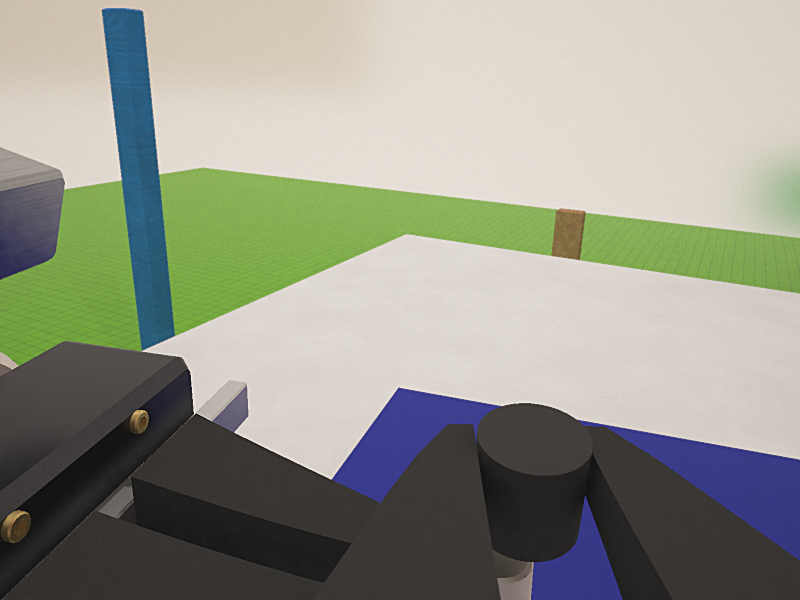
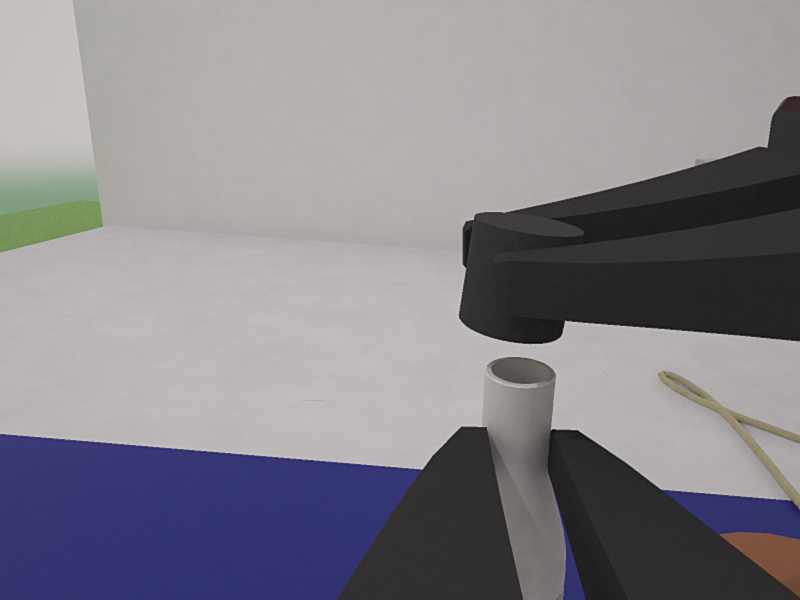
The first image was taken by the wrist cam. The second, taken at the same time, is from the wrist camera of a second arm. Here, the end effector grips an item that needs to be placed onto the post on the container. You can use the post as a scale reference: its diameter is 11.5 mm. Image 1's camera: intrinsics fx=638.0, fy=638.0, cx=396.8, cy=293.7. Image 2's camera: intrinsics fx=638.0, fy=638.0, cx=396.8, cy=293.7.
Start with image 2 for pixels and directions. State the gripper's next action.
Tilt the item's tail end 6° left and 3° toward the camera, pivoting on its leading end. Shift the item 2 mm right and 4 mm toward the camera. Then guide it straight on.
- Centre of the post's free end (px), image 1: [498, 556]
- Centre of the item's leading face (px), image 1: [524, 520]
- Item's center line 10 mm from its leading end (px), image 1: [529, 473]
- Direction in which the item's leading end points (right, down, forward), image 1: [0.00, 0.90, 0.44]
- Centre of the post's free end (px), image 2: [520, 370]
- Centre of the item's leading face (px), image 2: [509, 324]
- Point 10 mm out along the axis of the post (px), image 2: [524, 314]
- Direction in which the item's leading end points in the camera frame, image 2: [-0.12, 0.95, 0.30]
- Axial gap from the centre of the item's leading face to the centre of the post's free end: 7 mm
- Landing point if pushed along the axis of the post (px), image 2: [507, 360]
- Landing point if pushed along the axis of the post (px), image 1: [522, 553]

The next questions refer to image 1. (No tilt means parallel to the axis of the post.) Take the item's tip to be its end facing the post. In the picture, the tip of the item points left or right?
left

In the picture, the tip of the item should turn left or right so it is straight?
right
